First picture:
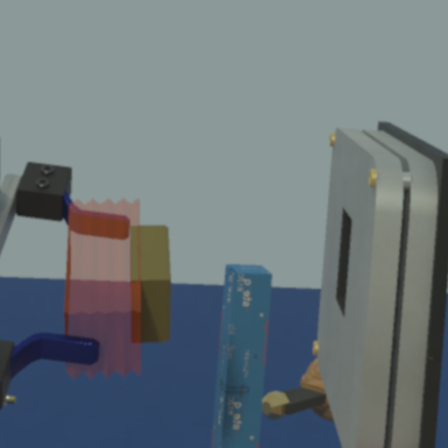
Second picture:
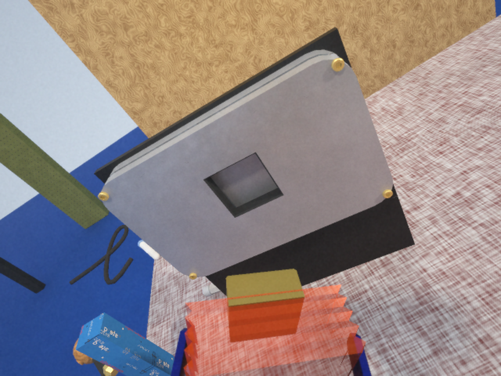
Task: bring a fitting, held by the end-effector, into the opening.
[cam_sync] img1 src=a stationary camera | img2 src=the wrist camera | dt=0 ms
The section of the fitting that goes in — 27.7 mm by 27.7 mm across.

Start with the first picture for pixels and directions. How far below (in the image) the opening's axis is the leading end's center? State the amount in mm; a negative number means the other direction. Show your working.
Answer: Leading end at (169, 282), opening at (343, 260)
Gap along the axis ≈ 58.5 mm
Pushed straight in, it lands at (340, 294)
Its miss has a component of 34.4 px toward the bottom of the picture
Scale that way ≈ 2.98 px/mm
Offset = 34.4 / 2.98 = 11.5 mm
So: 11.5
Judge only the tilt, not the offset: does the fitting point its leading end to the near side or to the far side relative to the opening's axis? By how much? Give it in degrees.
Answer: Far side, 3 degrees
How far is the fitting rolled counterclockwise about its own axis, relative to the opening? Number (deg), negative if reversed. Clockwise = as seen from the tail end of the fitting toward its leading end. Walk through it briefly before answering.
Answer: Across its leading end, its midline runs from (168, 311) to (169, 253)
Matched to the opening, that would run from (169, 321) to (169, 244)
So it's rolled about 31° clockwise
So: -31
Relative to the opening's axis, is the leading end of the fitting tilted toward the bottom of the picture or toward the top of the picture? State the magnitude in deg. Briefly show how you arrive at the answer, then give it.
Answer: Leading end at (169, 282)
30 mm back along its center line: (79, 285)
If it were straight, that would be at (80, 276)
The difference has a component of 8.6 px toward the bottom of the picture
At about 3.02 px/mm, that's 8.6 / 3.02 = 2.8 mm
Its tail end leans asin(2.8 / 30) = 5° that way, so its leading end points toward the top of the picture
So: Up, 5 degrees
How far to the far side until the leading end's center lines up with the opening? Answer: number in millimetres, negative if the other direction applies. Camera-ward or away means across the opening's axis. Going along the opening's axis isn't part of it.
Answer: -3.7
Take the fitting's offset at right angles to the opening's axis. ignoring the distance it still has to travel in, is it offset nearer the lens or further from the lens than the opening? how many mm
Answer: further from the lens, 3.7 mm
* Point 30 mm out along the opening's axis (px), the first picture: (255, 254)
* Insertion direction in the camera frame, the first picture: [1.00, 0.08, 0.04]
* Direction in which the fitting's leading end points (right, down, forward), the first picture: [0.99, -0.01, 0.11]
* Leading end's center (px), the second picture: (259, 291)
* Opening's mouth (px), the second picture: (244, 187)
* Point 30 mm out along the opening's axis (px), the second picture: (246, 225)
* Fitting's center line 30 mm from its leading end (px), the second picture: (274, 368)
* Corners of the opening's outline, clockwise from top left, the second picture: (205, 180), (255, 154), (281, 194), (235, 216)
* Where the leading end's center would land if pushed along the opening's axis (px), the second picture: (252, 203)
